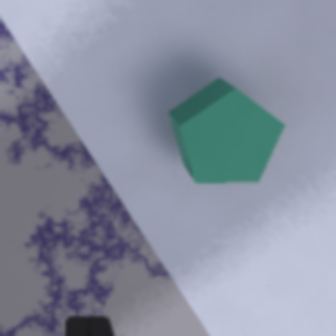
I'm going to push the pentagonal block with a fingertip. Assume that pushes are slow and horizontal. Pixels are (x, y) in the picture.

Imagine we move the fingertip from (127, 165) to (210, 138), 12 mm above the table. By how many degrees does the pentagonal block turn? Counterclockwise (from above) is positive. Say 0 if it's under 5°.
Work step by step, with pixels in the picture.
In the picture, it goes mostly right.
The center of mass is at (222, 133).
The push's line passes through the center of mass.
Pushing right, through the center of mass, slides it with almost no turn.
Answer: 0
